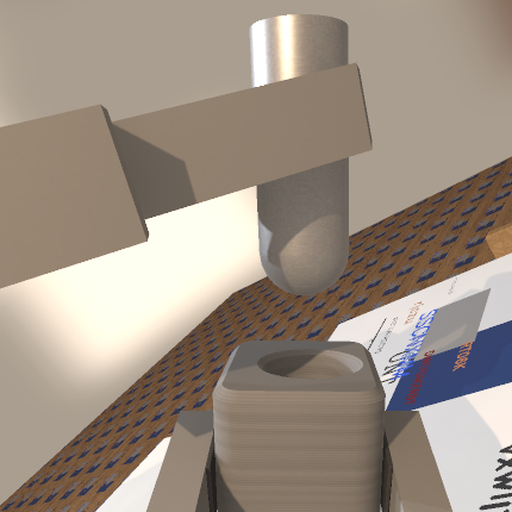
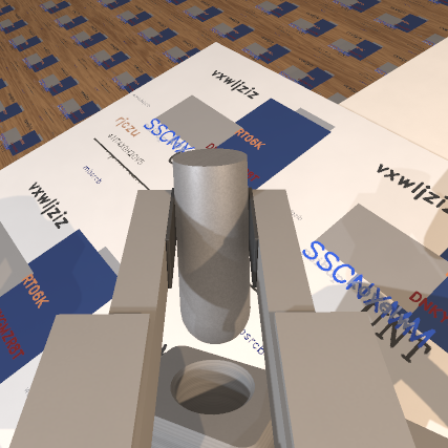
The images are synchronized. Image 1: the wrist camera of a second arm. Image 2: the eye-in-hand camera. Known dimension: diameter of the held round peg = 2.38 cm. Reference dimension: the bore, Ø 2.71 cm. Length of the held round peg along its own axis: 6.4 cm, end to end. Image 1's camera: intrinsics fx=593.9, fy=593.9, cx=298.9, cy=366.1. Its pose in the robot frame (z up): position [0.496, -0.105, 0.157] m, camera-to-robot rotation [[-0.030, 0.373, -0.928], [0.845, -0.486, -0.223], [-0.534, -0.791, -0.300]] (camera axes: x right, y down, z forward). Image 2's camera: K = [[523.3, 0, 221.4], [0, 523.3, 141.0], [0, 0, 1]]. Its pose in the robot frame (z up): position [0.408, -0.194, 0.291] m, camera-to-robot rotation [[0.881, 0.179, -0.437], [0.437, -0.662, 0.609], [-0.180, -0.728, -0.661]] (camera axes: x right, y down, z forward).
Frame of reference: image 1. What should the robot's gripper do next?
Move the held round peg 1.5 mm right and 2.4 mm to the far side. Then guide it straight in.
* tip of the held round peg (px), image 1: (305, 294)
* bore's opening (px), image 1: (310, 362)
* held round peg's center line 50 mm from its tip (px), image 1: (300, 93)
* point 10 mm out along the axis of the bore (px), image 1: (310, 328)
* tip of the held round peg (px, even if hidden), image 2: (216, 337)
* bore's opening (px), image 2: (212, 385)
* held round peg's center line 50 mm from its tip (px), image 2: (211, 199)
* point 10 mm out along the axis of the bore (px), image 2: (212, 359)
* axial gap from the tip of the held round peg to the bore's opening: 19.9 mm
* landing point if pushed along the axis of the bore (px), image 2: (216, 389)
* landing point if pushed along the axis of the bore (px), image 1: (304, 365)
